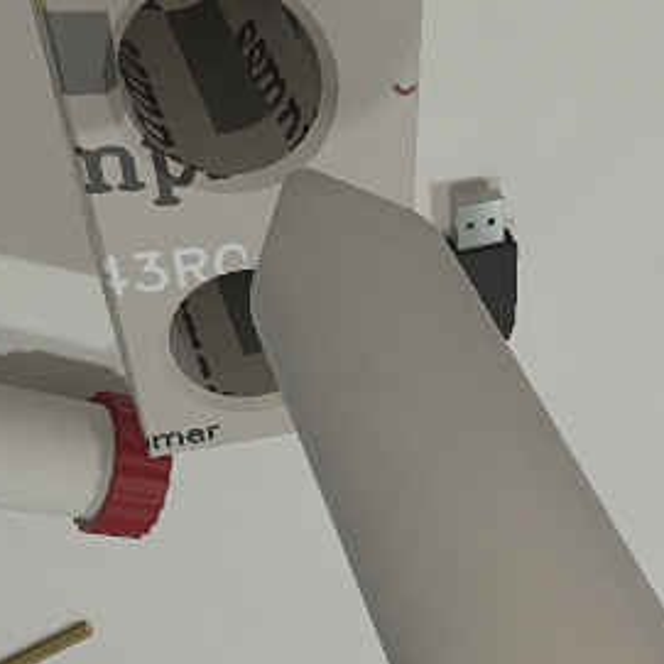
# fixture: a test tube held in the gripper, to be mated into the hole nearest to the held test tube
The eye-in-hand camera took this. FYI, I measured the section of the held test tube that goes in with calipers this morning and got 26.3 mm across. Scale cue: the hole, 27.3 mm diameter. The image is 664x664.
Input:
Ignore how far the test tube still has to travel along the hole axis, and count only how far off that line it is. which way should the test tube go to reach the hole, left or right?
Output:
left

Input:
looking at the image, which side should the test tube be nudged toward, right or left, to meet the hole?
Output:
left

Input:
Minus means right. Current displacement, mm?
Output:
-3.7 mm

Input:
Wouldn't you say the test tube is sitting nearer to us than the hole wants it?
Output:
No

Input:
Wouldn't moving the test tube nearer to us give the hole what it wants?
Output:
Yes

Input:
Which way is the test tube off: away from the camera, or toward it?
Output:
away
